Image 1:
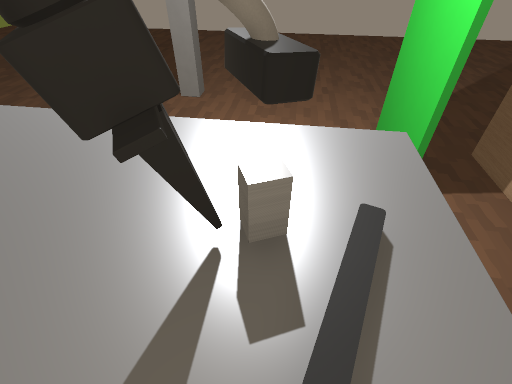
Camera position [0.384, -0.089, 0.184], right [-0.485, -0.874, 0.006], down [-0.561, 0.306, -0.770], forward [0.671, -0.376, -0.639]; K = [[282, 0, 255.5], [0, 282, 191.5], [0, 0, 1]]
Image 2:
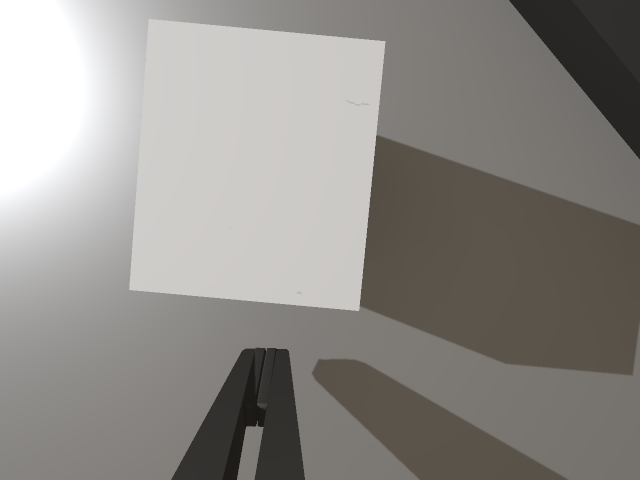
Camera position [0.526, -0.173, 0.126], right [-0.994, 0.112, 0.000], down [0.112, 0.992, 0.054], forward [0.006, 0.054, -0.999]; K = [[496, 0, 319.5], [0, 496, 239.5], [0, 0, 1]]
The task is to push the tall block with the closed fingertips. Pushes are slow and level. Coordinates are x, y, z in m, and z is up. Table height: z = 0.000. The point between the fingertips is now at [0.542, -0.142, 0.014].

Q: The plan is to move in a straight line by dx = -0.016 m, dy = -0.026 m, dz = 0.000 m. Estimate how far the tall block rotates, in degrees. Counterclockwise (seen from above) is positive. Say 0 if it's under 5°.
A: 16
